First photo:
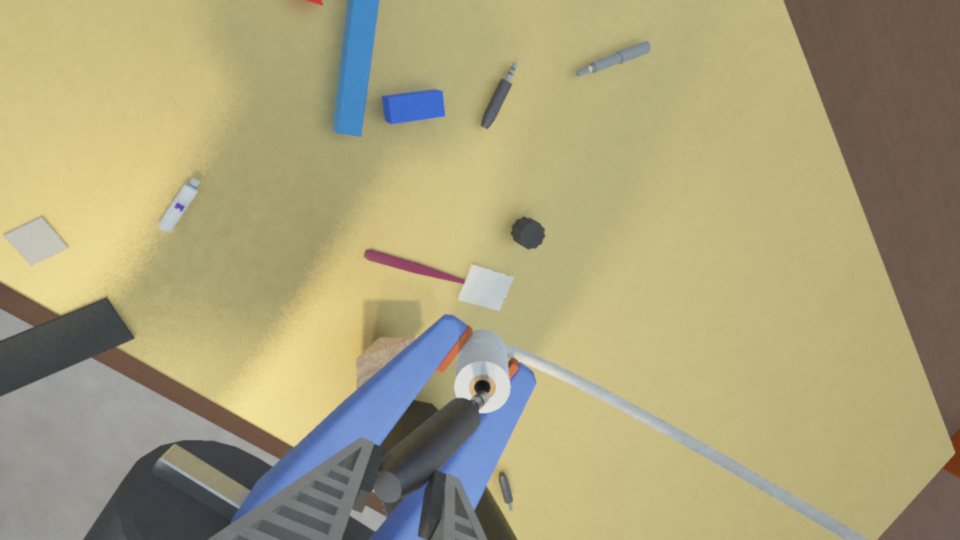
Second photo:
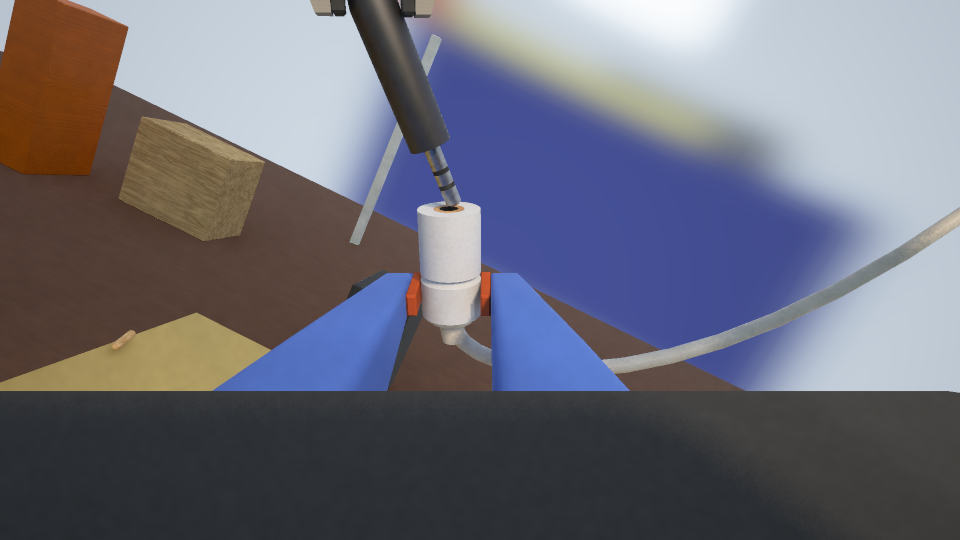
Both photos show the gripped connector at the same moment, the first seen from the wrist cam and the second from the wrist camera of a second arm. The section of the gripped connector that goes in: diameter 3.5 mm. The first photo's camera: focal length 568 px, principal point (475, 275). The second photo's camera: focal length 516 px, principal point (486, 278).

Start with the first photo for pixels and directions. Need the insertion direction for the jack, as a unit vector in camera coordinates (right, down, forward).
[0.01, -0.22, 0.97]

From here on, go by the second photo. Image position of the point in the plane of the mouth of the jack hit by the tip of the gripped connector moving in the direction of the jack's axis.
(454, 210)

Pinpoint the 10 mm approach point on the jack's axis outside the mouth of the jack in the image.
(447, 163)

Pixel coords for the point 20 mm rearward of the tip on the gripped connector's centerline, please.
(418, 116)

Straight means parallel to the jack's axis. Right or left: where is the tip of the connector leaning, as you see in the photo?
right

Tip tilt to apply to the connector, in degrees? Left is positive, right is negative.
+20°

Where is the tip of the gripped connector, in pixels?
(454, 204)

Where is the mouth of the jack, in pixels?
(448, 208)

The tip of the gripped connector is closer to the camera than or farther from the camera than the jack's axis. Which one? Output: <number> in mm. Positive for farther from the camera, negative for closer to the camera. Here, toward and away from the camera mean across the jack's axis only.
-1.4

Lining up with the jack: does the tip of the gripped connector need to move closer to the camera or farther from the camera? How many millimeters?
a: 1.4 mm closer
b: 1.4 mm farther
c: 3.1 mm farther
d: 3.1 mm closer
b

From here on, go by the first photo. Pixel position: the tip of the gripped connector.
(483, 396)

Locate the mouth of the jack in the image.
(482, 387)

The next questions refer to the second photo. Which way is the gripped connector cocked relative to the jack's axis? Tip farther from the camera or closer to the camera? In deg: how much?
7° farther

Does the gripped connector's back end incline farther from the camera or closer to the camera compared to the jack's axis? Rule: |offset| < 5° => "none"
Closer

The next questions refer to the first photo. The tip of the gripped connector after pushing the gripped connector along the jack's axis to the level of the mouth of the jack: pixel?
(483, 394)

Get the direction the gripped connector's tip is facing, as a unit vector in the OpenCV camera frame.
[0.36, -0.12, 0.93]

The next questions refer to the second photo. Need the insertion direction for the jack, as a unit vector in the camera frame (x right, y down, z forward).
[0.00, 0.93, 0.38]

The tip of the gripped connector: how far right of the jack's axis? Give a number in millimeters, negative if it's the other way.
+1.2

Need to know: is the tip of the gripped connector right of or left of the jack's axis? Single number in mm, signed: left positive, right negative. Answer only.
-1.2

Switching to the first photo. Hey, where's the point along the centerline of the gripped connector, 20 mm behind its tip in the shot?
(452, 425)

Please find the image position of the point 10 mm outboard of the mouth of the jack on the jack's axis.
(482, 404)

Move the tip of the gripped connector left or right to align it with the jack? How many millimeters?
0.3 mm left
